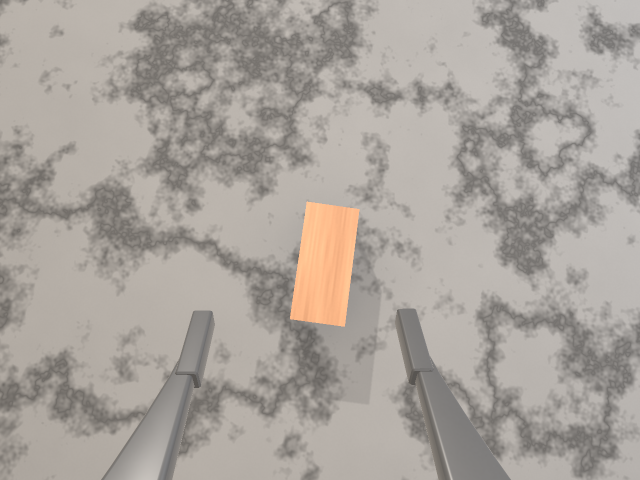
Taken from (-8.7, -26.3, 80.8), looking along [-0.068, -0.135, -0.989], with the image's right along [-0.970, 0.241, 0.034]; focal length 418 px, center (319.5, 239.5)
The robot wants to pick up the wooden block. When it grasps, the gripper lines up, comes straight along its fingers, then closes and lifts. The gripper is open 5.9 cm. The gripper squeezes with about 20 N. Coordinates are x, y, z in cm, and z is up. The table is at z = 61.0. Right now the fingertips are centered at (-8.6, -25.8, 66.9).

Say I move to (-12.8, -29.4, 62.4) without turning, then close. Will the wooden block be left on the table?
Yes

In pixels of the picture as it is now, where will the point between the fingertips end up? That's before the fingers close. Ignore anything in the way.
(378, 211)

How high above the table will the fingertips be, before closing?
1.4 cm

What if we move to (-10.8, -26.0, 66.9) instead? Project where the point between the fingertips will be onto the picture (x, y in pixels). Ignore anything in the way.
(371, 295)

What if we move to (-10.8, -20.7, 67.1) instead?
(415, 463)

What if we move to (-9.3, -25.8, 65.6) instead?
(325, 310)

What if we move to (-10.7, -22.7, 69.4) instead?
(413, 419)

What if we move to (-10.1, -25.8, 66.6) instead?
(351, 304)

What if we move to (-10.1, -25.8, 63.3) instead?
(341, 304)

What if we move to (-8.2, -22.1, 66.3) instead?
(322, 428)

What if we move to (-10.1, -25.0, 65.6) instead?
(351, 327)
